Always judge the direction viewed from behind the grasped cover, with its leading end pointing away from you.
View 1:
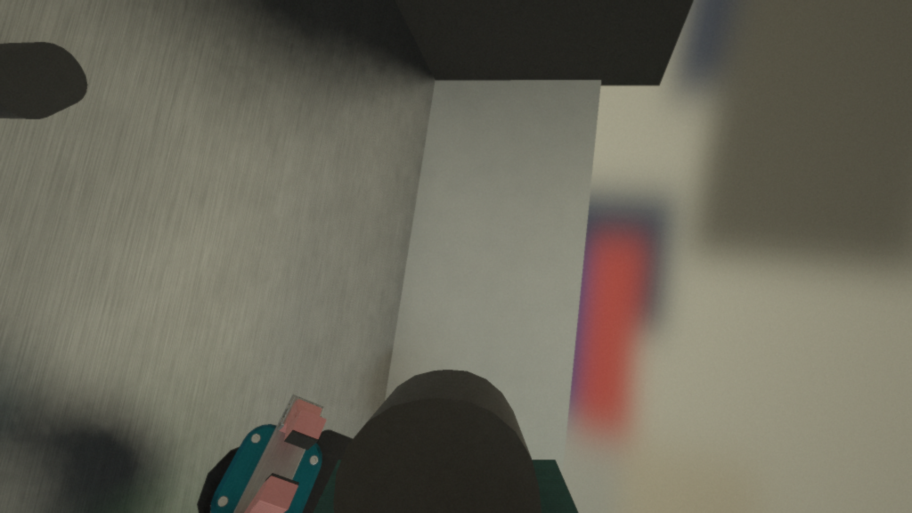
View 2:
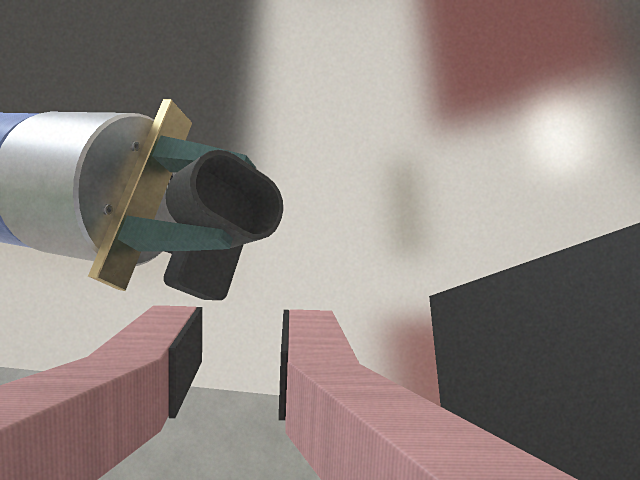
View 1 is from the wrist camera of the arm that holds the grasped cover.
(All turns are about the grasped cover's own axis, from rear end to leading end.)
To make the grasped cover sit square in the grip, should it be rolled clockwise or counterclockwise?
clockwise

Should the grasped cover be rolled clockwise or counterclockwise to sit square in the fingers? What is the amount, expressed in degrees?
clockwise, 5 degrees

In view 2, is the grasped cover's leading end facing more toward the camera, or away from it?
toward
